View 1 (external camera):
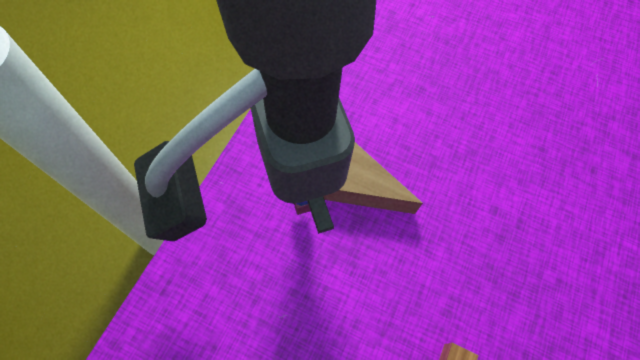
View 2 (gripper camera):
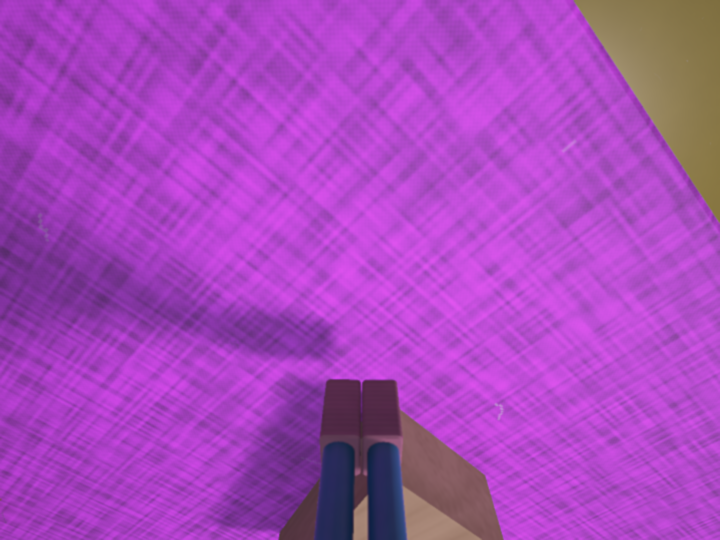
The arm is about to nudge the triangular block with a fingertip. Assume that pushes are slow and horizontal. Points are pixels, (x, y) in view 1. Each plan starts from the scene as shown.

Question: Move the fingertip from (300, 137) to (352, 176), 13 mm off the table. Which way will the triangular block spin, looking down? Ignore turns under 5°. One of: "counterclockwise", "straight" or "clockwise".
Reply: straight

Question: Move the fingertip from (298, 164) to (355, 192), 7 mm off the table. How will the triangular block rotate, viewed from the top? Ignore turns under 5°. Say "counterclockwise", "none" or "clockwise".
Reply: counterclockwise

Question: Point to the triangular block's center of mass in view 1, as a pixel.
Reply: (360, 180)

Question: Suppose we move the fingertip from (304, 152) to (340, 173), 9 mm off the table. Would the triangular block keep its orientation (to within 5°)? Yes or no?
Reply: Yes

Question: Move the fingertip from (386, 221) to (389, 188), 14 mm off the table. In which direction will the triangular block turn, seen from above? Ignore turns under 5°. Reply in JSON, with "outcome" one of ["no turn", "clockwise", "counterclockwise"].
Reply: {"outcome": "counterclockwise"}

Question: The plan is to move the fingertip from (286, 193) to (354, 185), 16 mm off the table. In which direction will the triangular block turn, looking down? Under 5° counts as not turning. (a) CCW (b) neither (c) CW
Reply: a

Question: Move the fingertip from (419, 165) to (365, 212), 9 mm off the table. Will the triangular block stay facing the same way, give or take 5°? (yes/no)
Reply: no

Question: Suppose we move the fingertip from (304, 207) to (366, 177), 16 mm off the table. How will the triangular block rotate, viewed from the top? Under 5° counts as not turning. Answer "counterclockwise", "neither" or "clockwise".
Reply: clockwise

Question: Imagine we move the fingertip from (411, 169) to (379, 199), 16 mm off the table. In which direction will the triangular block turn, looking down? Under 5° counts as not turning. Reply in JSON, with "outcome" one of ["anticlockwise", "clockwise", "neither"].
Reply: {"outcome": "clockwise"}

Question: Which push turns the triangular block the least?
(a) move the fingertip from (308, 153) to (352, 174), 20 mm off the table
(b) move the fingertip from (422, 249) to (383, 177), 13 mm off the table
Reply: (a)
